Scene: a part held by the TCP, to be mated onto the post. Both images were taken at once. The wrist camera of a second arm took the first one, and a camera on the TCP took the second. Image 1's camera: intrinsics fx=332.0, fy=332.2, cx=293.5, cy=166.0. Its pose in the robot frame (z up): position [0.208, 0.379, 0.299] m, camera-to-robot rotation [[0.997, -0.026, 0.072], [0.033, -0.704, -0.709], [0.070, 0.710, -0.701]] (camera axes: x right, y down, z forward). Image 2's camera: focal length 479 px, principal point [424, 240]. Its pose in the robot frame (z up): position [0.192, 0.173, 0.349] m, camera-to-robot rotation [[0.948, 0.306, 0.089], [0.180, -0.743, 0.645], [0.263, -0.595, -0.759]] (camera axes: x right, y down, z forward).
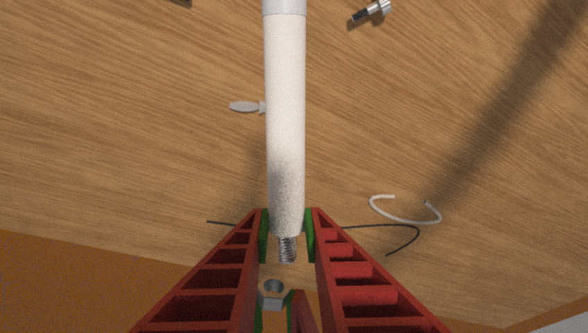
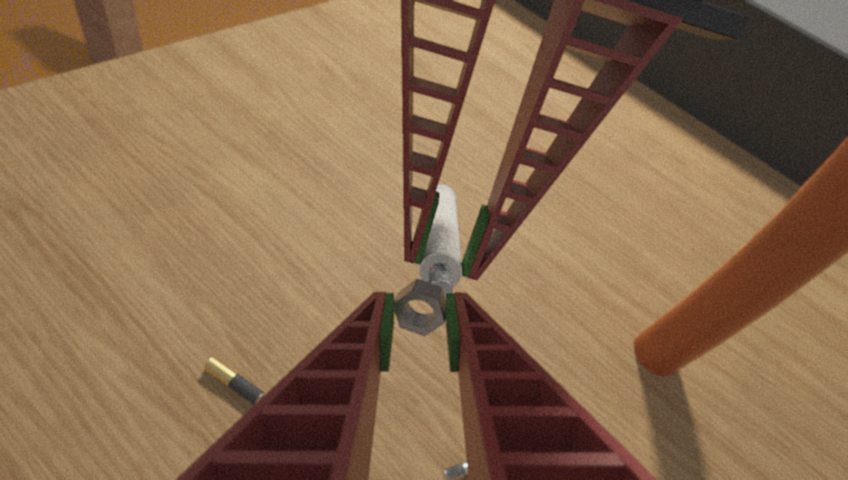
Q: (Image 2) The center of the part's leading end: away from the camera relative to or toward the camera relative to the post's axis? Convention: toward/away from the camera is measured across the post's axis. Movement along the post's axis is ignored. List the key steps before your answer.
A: Image 2: leading end at [423, 300], post at [440, 291]
Image 1: leading end at [274, 286], post at [287, 259]
Let g be the gap along the axis, d the offset away from image 2's camera, and s the offset to the right in image 2
s ≈ -4.9 mm
In image 2 it looks 2.5 mm out along the axis: 0.47 g + 0.88 d + 0.03 s = 2.5
In image 1 it looks 10.7 mm out along the axis: 0.84 g - 0.52 d + 0.13 s = 10.7
Solving: g = 11.5 mm, d = -3.2 mm
Final answer: Toward
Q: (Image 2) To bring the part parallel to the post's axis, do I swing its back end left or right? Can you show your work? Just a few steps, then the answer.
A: Leading end at [423, 300]
10 mm back along its center line: [415, 321]
If it were straight, that would be at [422, 319]
The difference has a component of 6.5 px left
At about 3.84 px/mm, that's 6.5 / 3.84 = 1.7 mm
Its back end leans asin(1.7 / 10) = 10° that way, so its leading end points right
Final answer: Right
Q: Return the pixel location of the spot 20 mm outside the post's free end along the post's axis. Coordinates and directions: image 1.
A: [287, 300]
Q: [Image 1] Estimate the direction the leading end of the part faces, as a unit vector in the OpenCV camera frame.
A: [0.15, -0.91, -0.39]
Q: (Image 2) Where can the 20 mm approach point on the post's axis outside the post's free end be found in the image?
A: [440, 327]
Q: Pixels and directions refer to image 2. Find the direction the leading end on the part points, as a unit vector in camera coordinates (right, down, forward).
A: [0.20, -0.42, 0.88]
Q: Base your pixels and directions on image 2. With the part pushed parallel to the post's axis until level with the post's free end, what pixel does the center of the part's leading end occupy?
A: [424, 281]
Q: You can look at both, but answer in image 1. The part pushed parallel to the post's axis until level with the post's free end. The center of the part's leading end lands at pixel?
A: [273, 262]
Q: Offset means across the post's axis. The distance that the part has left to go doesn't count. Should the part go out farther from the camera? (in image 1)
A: Yes
